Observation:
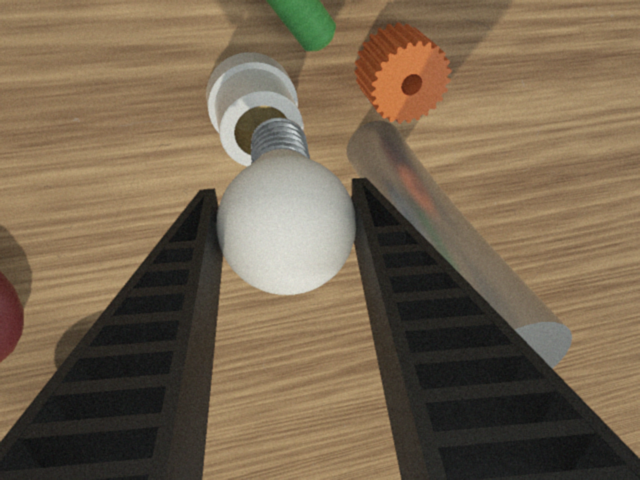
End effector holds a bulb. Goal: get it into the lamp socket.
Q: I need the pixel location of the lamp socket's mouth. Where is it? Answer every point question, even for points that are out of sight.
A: x=262, y=132
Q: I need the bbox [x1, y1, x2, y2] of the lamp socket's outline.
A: [234, 105, 290, 157]
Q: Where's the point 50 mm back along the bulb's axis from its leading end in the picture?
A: x=290, y=262
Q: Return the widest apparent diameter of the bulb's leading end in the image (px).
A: 51 px
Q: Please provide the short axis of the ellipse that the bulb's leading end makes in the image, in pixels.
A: 44 px
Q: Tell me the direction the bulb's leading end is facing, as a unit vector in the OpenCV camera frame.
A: [-0.11, -0.70, 0.71]
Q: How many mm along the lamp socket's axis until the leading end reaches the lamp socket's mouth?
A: 7.7 mm
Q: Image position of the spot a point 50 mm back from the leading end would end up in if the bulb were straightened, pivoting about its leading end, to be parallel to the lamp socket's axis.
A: x=319, y=248
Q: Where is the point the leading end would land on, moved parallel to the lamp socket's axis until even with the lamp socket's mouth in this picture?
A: x=274, y=129
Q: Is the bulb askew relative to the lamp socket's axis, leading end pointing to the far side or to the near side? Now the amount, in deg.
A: Near side, 1°
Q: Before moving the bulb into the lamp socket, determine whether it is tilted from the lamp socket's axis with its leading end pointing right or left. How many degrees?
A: Right, 8°
